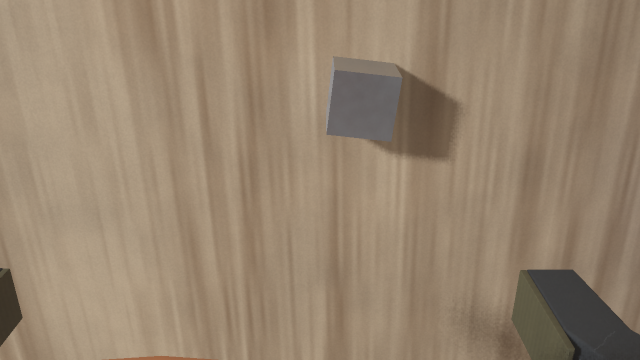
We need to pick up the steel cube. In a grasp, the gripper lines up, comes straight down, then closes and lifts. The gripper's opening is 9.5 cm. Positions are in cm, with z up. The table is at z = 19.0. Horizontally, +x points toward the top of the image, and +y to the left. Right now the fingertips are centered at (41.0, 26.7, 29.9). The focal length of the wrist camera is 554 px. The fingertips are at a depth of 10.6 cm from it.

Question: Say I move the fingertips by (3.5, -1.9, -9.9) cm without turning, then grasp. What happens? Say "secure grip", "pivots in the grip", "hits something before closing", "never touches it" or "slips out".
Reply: never touches it

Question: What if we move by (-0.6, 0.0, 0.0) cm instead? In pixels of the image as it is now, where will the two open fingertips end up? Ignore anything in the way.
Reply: (23, 317) and (511, 318)

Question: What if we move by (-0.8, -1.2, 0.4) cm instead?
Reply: (79, 341) and (579, 343)

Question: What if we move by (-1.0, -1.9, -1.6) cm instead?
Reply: (145, 286) and (568, 287)
